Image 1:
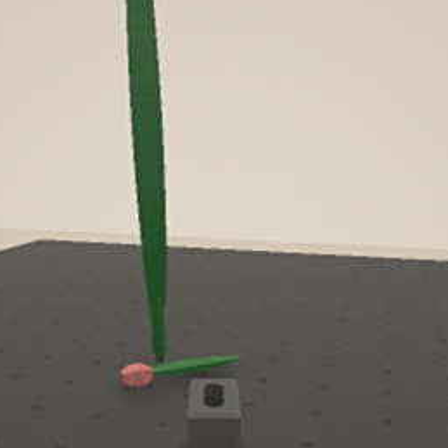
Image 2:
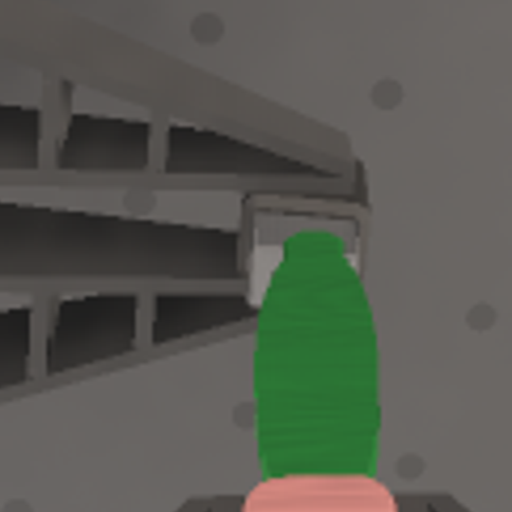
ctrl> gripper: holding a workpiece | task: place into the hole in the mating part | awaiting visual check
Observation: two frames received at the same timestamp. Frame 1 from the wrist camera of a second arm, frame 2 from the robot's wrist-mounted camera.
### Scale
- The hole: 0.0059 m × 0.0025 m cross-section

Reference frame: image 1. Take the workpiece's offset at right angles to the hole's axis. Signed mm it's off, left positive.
6.4 mm

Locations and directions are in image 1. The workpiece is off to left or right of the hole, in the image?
Left

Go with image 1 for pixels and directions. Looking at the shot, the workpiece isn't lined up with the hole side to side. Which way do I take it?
Right

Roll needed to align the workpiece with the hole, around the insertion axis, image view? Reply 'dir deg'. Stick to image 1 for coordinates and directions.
cw 7

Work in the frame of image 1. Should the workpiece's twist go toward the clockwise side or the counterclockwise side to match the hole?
clockwise

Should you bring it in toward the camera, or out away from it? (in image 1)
In toward the camera

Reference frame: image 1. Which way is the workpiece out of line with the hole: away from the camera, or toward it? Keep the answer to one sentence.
It is out of line away from the camera.

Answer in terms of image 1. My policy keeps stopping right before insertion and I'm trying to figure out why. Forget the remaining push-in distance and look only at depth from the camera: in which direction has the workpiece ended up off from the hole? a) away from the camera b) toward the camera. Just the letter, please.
a
